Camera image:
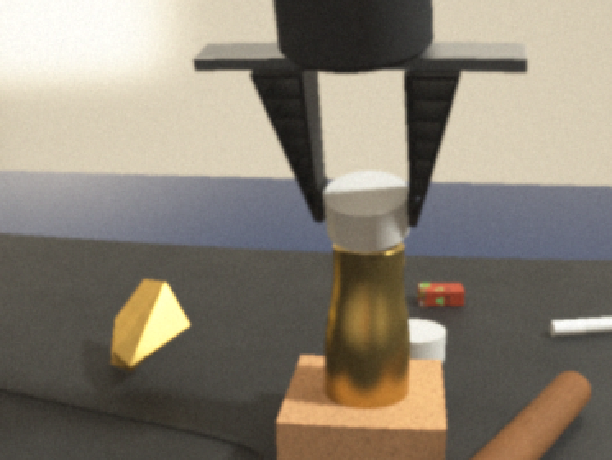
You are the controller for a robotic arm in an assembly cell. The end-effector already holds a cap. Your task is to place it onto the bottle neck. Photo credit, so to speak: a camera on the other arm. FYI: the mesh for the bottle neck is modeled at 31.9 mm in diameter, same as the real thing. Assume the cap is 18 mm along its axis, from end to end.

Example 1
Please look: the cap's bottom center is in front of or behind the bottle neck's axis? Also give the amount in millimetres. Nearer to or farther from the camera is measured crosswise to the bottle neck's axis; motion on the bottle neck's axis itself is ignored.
Can't tell exactly from this view: somewhere between 10 mm in front and 2 mm behind. I'd look again from closer, or from another side.
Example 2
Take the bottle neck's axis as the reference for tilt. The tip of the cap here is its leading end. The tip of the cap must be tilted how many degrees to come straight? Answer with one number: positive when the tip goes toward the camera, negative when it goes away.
+20.4°
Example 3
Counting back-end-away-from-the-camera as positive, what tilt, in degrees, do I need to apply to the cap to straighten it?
20.4 degrees
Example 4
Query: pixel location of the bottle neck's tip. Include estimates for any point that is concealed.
(368, 244)
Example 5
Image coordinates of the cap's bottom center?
(368, 227)
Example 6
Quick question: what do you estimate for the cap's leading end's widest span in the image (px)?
83
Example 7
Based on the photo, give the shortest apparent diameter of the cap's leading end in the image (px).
47
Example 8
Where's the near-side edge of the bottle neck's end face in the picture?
(368, 253)
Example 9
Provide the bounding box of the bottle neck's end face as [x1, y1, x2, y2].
[334, 235, 402, 253]
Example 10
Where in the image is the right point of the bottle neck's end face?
(402, 244)
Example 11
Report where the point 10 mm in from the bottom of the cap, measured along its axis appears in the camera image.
(367, 208)
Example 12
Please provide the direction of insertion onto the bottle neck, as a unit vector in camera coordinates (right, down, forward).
[0.01, 0.99, 0.16]
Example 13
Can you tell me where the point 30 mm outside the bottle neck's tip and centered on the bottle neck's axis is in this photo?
(369, 177)
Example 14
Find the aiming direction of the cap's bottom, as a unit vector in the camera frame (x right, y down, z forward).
[0.09, 0.87, 0.49]
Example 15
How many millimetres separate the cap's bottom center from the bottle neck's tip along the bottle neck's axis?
8 mm
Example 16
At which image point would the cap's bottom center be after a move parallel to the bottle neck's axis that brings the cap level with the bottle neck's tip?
(368, 245)
